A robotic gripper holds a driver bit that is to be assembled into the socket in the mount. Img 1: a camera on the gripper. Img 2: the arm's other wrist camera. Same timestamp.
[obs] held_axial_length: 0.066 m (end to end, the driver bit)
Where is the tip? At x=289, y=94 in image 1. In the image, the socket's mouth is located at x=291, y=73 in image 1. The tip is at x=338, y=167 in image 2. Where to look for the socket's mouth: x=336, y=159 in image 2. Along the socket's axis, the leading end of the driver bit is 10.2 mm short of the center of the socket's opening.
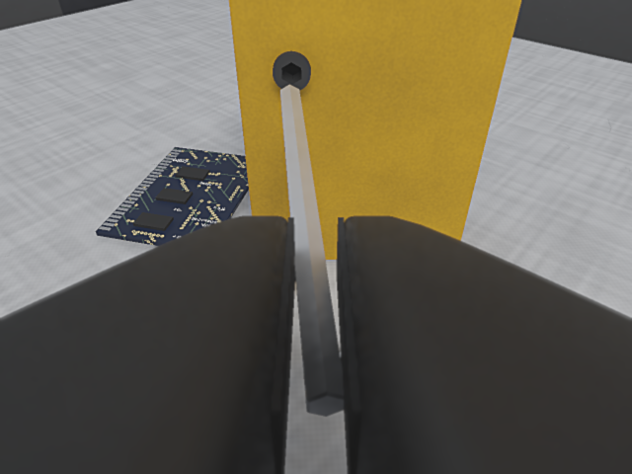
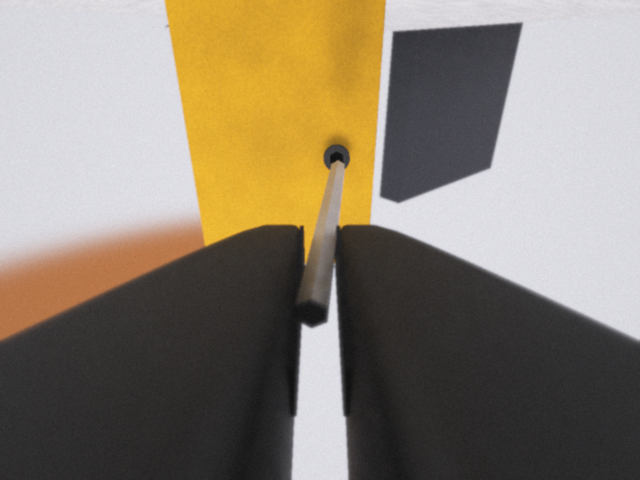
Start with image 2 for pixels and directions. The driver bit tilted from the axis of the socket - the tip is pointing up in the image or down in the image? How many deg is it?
1 degree down
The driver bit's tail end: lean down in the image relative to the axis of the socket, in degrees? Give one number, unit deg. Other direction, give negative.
-1
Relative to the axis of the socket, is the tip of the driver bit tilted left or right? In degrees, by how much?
5 degrees right
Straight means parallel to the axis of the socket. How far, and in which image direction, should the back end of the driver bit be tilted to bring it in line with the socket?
5° to the right
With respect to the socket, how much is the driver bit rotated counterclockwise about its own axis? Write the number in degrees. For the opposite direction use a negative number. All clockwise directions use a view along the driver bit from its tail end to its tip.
0
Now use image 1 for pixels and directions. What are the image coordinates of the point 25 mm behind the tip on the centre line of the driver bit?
x=298, y=163
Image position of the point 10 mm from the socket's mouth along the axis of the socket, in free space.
x=289, y=93
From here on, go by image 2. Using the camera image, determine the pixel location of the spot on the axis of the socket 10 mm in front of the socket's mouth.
x=338, y=167
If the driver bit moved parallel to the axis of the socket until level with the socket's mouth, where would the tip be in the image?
x=336, y=158
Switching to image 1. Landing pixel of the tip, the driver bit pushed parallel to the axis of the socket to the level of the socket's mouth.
x=291, y=74
